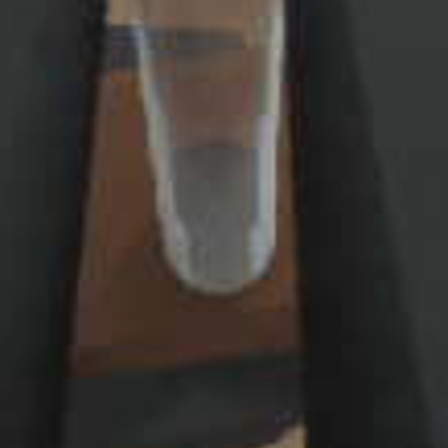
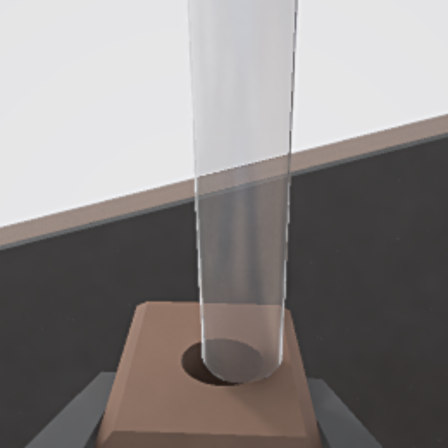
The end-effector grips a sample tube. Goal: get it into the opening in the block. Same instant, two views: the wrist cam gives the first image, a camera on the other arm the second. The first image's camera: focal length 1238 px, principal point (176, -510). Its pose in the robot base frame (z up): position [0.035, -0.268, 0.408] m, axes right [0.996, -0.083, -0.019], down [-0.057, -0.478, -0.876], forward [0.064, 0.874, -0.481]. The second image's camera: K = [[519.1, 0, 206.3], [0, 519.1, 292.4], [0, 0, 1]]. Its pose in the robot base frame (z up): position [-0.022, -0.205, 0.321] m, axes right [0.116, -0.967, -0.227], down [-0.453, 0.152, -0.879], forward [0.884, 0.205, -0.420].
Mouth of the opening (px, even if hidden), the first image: (217, 201)
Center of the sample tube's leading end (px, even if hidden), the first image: (218, 231)
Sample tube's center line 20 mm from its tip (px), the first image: (214, 151)
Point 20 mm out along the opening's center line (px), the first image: (222, 129)
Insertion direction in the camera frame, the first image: [0.00, 0.73, 0.68]
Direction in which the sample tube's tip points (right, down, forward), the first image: [0.04, 0.76, 0.65]
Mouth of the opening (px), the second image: (222, 360)
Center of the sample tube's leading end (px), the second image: (242, 360)
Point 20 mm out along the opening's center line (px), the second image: (227, 237)
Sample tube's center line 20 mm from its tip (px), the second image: (242, 237)
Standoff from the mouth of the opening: 0 mm
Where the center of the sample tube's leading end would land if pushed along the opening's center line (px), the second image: (241, 363)
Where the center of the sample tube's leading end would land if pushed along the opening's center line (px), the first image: (218, 233)

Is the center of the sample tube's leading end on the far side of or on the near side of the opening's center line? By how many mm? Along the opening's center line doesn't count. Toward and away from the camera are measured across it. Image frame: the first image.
3 mm to the near side

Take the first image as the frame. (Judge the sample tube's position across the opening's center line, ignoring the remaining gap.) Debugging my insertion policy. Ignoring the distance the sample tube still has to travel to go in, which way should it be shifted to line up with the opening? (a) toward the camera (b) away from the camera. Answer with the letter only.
b

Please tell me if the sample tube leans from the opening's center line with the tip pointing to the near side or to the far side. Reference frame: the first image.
Near side

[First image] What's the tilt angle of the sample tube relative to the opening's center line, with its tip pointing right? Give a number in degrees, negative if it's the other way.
3

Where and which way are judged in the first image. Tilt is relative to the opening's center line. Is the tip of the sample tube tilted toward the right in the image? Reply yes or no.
yes

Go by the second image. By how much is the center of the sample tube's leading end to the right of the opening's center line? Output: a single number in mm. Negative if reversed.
3

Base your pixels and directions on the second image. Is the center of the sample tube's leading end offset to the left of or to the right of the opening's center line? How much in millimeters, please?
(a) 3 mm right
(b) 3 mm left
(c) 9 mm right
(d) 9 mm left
a

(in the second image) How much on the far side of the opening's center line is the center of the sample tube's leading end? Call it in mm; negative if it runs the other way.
0
